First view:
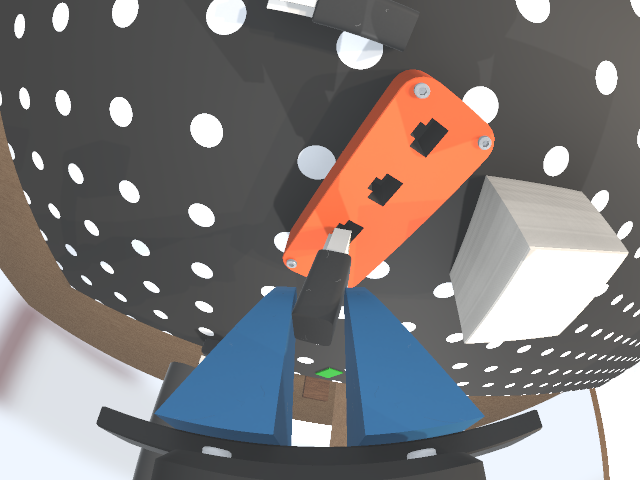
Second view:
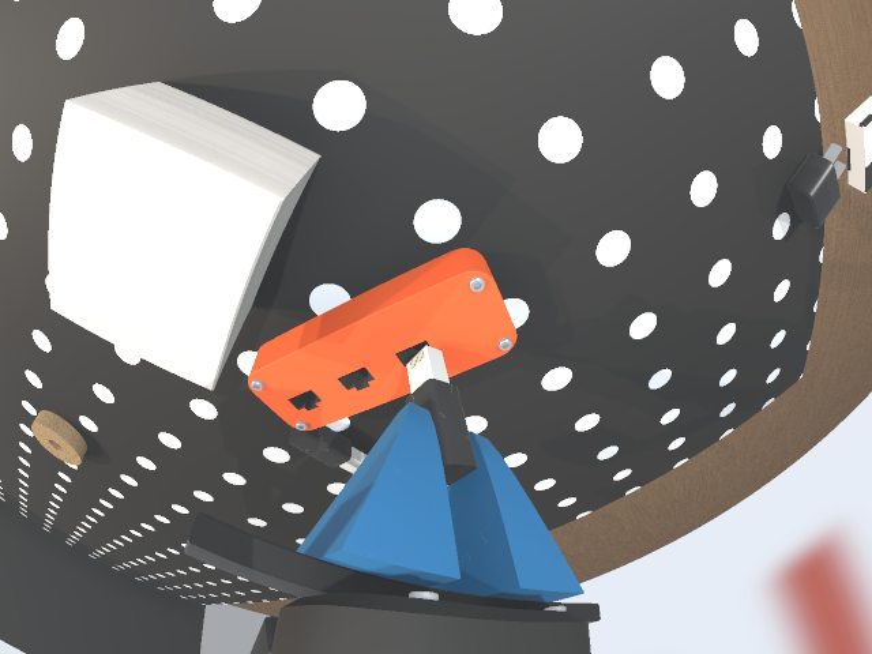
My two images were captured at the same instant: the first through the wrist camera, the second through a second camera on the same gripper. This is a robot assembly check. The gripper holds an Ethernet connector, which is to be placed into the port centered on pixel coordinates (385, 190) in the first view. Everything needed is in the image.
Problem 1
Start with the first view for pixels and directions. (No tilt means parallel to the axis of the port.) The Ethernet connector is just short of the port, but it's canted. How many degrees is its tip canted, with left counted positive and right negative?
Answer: -8.0°
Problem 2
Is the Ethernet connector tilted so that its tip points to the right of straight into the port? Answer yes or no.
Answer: yes
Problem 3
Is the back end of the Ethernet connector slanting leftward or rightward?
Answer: It slants leftward.
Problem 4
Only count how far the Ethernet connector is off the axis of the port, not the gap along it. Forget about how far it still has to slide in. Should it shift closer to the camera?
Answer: Yes
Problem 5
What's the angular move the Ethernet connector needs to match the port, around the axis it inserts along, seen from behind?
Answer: 28.2 degrees clockwise
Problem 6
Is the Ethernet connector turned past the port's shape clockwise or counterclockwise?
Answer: counterclockwise
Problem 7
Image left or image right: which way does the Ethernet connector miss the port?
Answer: Image left
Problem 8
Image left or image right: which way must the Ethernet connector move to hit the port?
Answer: Image right
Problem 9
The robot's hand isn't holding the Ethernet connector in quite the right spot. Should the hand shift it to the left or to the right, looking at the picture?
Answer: It should shift it to the right.
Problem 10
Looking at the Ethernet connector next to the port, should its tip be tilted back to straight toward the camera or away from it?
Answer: Its tip should be tilted back toward the camera.
